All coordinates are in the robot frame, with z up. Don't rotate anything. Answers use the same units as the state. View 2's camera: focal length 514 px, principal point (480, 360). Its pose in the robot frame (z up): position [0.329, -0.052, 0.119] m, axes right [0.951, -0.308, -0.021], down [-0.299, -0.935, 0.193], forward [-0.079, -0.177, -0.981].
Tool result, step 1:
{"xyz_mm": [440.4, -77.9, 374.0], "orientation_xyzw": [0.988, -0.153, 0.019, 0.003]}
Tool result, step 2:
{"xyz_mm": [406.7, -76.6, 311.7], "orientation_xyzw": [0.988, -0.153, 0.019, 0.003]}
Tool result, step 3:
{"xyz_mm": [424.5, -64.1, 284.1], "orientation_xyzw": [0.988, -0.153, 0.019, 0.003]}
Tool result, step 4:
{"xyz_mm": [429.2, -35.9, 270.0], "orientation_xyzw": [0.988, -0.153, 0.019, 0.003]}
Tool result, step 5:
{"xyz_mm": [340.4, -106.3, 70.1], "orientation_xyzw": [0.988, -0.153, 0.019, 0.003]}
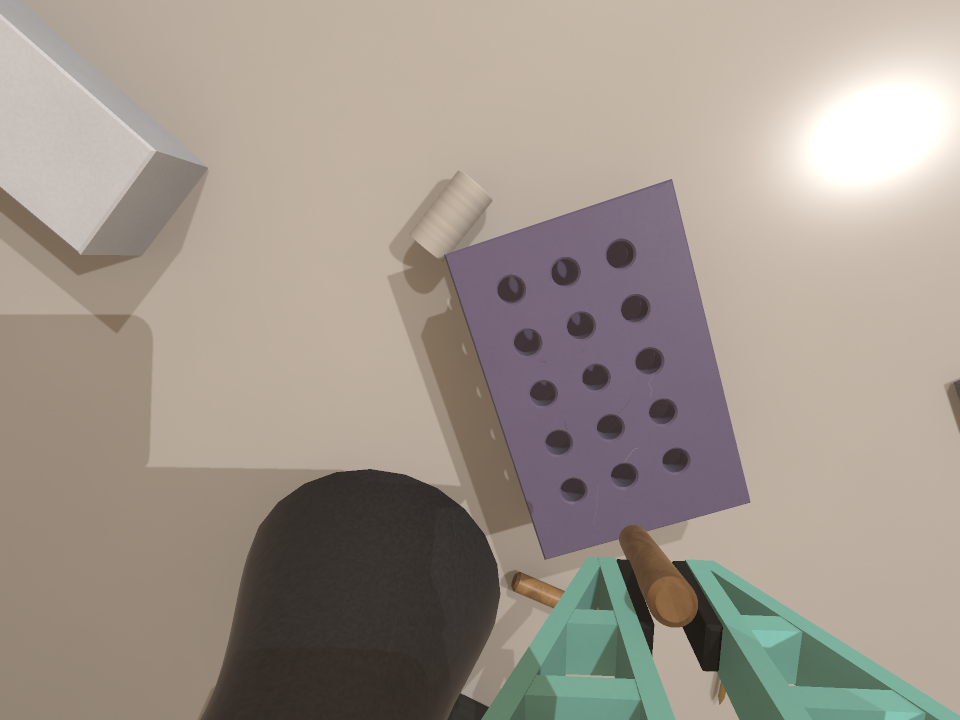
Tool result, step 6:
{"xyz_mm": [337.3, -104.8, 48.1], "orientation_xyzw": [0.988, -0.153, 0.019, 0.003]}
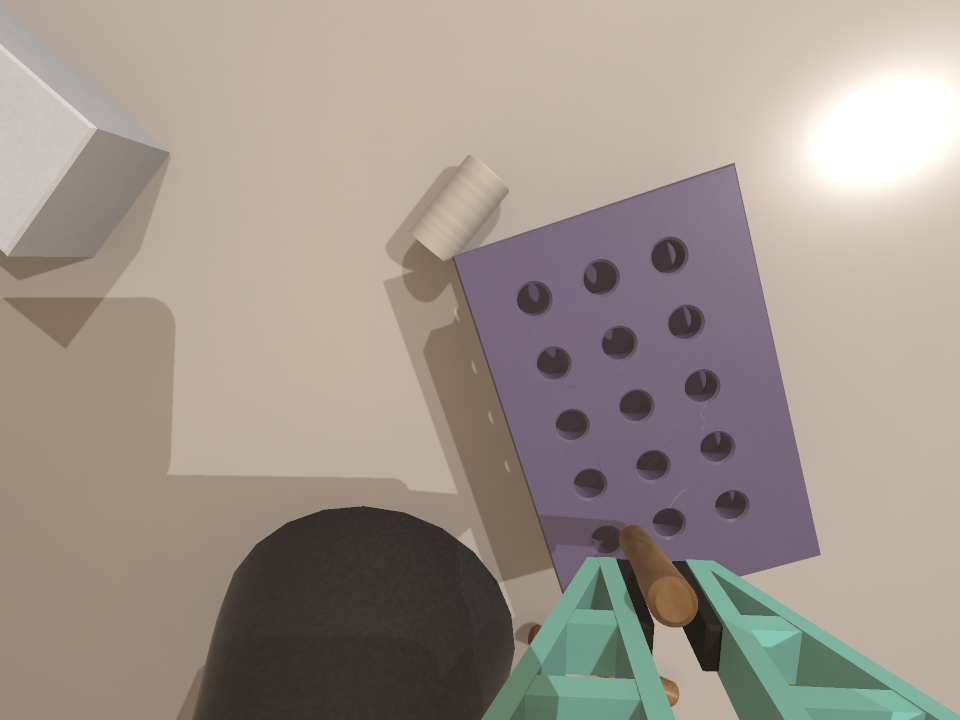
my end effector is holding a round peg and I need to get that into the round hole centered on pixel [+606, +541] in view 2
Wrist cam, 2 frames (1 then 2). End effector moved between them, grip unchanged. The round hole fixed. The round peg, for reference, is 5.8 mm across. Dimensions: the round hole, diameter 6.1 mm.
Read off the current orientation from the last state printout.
[0.988, -0.153, 0.019, 0.003]
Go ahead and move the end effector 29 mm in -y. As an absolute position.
[337.3, -133.8, 48.1]
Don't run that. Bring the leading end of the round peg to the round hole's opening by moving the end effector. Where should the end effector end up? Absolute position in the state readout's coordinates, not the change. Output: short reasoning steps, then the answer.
Now at [337.3, -104.8, 48.1]
Move by [-5.0, -0.9, -3.3]
x: 337.3 - 5.0 = 332.3
y: -104.8 - 0.9 = -105.7
z: 48.1 - 3.3 = 44.8
So: [332.3, -105.7, 44.8]
